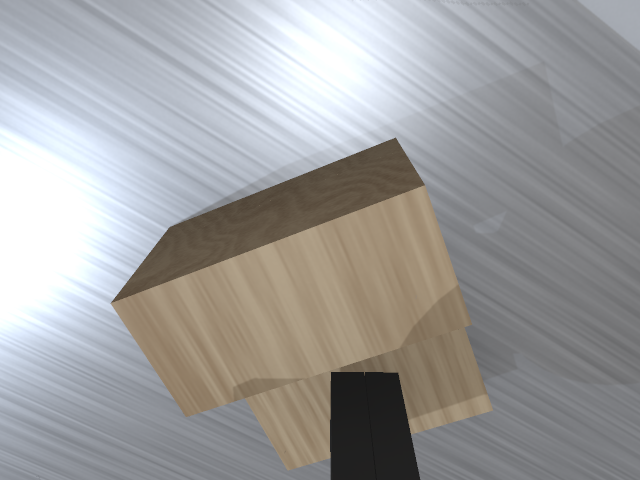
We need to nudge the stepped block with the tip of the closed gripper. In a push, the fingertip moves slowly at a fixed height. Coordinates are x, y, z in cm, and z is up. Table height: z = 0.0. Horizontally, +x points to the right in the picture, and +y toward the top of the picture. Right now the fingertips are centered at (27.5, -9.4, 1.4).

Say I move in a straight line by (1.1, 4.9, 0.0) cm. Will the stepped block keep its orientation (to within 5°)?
No.

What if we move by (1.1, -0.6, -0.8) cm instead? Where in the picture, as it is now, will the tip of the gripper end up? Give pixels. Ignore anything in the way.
(399, 399)

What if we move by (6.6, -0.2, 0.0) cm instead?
(619, 409)

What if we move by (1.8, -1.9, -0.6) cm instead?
(421, 440)

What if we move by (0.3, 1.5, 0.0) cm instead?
(379, 353)

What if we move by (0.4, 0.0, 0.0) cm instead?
(377, 402)
